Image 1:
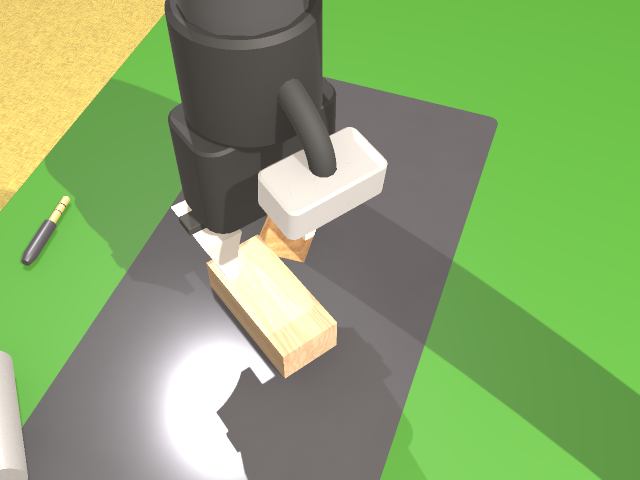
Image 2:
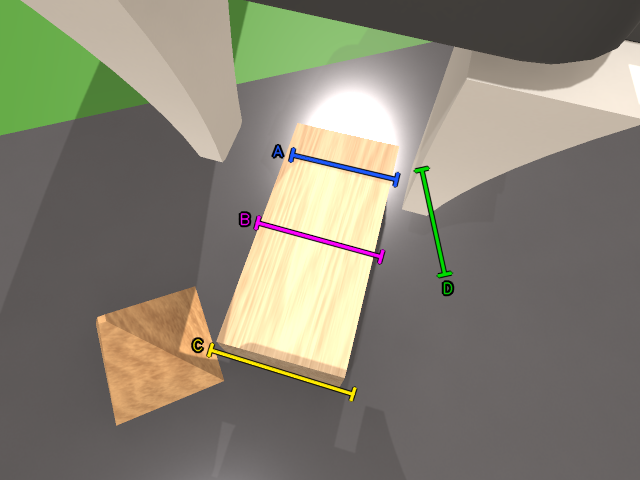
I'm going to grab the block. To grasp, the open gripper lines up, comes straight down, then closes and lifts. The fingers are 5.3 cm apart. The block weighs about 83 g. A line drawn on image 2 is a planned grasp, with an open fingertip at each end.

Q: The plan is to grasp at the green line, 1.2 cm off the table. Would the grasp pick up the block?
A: No

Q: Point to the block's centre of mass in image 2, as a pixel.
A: (317, 248)
